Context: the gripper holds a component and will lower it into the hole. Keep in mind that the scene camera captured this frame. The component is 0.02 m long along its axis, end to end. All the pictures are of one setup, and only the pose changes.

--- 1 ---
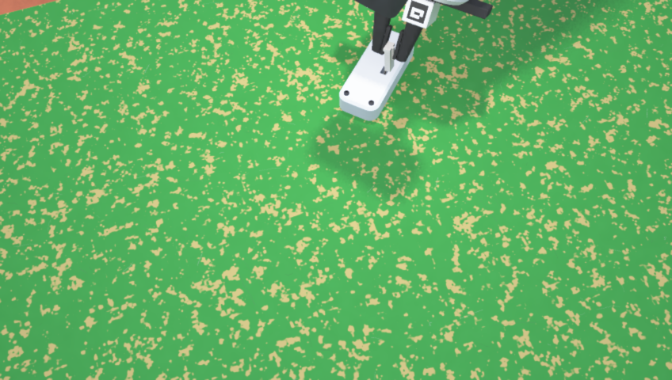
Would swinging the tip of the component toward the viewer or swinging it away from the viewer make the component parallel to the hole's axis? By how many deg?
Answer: 8.4° away
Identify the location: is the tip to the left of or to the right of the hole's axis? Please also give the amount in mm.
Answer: 3 mm right
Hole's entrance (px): (384, 70)
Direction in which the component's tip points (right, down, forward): [0.07, 0.61, 0.79]

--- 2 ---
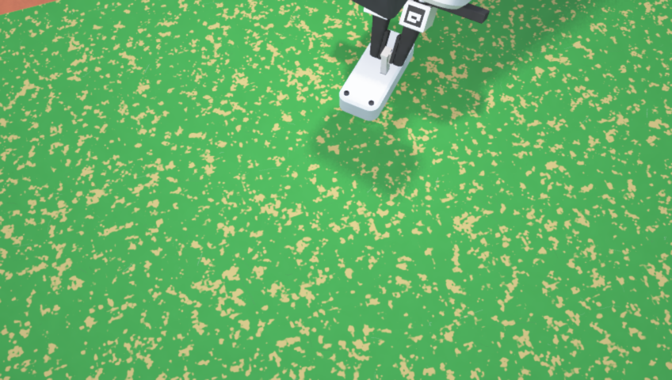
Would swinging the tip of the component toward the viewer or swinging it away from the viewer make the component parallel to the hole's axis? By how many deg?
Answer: 0.2° toward
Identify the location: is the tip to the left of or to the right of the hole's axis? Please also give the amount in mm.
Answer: 0 mm
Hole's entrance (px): (384, 70)
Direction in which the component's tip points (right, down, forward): [0.01, 0.48, 0.88]

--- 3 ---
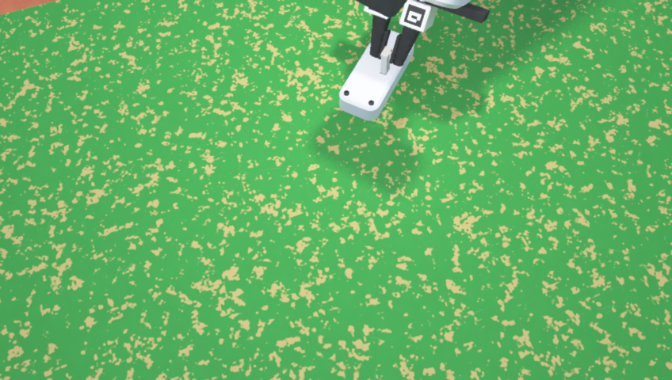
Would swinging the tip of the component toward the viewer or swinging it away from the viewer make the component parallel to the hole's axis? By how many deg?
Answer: 0.0°
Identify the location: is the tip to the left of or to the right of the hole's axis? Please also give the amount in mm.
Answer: 0 mm
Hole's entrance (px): (384, 70)
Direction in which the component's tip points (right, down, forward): [0.01, 0.48, 0.88]

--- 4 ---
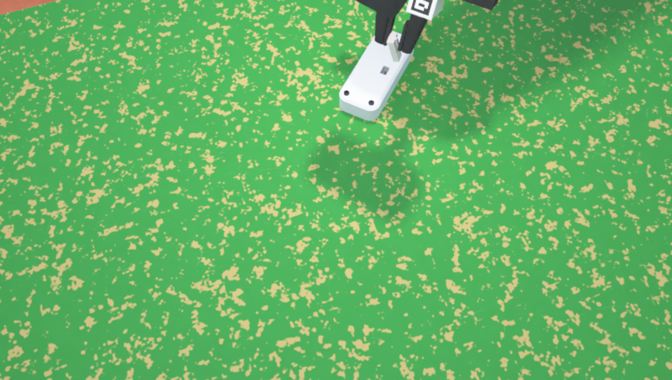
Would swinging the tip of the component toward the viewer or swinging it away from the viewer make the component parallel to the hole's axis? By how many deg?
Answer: 0.6° away
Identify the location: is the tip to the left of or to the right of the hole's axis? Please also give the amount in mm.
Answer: 8 mm right
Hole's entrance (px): (384, 70)
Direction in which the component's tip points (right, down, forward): [0.26, 0.50, 0.82]

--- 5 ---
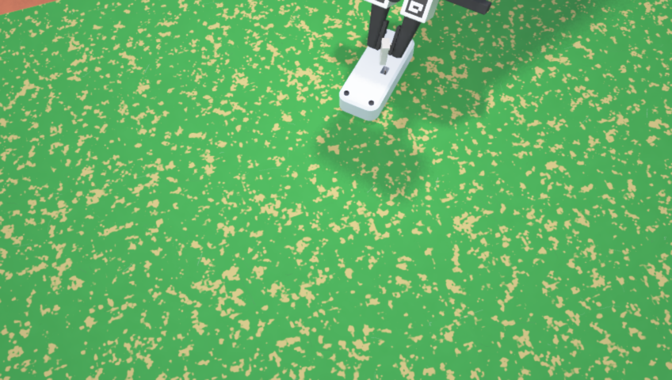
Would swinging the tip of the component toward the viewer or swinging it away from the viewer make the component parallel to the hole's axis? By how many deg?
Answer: 3.2° toward
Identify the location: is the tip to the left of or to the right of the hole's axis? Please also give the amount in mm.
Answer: 2 mm left
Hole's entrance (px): (384, 70)
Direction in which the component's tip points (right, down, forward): [-0.05, 0.43, 0.90]

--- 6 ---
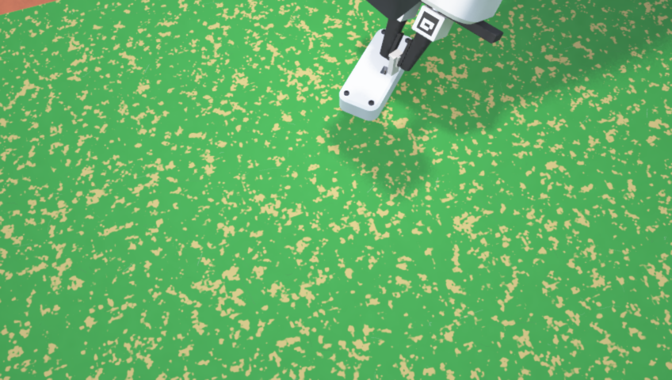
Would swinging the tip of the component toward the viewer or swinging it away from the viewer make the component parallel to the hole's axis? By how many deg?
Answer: 0.7° toward
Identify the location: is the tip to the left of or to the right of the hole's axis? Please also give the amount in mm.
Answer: 6 mm right
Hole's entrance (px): (384, 70)
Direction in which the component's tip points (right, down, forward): [-0.04, 0.47, 0.88]

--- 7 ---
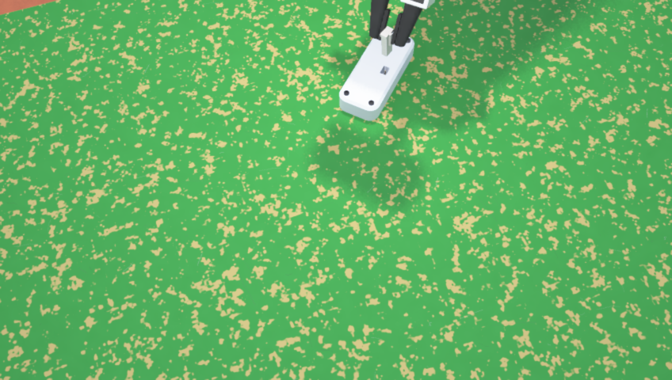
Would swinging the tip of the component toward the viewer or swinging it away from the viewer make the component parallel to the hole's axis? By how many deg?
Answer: 0.2° away
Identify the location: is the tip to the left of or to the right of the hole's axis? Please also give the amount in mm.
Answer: 0 mm
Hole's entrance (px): (384, 70)
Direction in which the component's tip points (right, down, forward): [0.07, 0.49, 0.87]
